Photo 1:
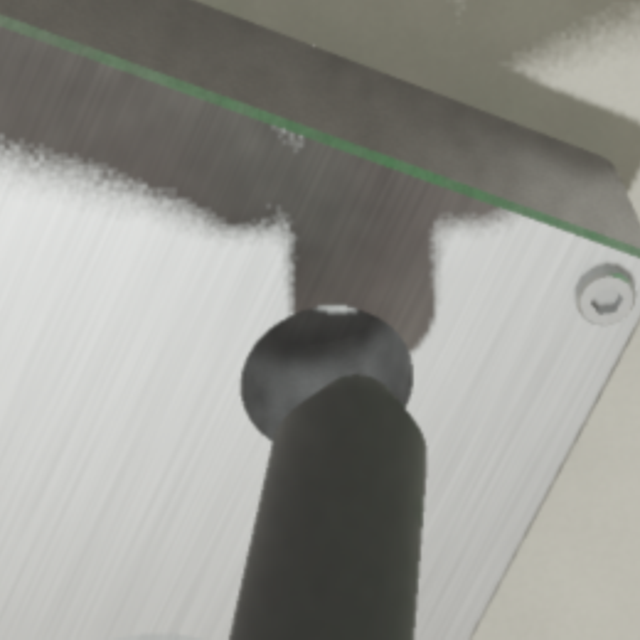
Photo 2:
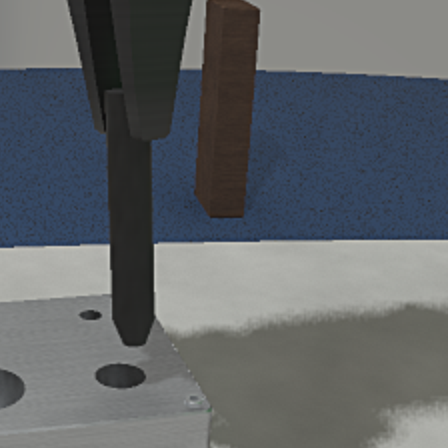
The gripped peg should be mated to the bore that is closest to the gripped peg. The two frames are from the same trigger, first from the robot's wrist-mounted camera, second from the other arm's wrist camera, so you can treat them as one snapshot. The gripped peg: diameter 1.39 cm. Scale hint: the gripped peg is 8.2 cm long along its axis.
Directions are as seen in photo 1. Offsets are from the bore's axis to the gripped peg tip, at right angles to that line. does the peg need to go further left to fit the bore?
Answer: yes
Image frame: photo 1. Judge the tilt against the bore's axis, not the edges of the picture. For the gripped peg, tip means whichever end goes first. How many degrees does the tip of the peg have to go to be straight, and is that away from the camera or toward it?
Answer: 2°, toward the camera
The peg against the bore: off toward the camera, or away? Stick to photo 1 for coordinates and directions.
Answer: toward the camera
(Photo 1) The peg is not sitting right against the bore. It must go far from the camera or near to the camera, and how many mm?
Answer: Far from the camera, by 3.6 mm.
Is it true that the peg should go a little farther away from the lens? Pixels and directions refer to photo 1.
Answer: Yes
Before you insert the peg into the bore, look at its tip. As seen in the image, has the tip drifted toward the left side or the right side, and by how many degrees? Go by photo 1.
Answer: The right side, 8 degrees
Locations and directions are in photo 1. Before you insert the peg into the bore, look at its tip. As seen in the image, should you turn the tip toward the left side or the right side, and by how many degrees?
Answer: The left side, 8 degrees
